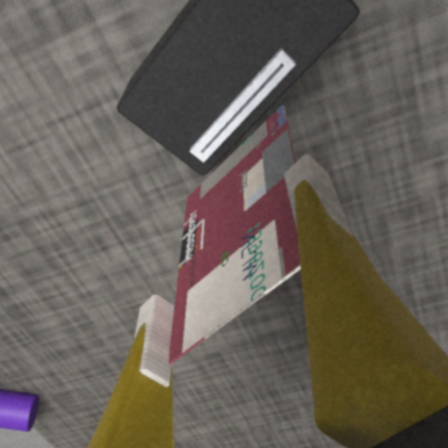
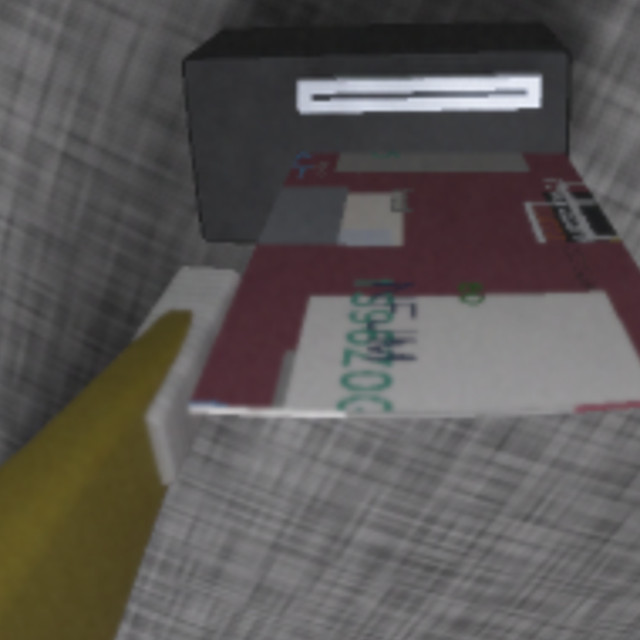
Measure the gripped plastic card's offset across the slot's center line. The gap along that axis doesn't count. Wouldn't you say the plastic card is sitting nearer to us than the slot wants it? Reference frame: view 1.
No
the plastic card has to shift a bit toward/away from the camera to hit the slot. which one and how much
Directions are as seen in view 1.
toward, 0.9 mm
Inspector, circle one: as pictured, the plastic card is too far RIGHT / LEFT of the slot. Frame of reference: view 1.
Left
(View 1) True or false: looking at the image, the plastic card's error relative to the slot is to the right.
False
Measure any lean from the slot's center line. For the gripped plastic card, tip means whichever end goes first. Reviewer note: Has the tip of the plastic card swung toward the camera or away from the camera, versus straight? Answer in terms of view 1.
The tip has swung 2° toward the camera.
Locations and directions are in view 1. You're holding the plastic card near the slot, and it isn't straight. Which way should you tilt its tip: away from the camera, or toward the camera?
away
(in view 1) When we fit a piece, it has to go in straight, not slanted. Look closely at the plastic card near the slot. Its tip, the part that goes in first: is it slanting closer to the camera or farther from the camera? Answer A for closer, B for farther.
A
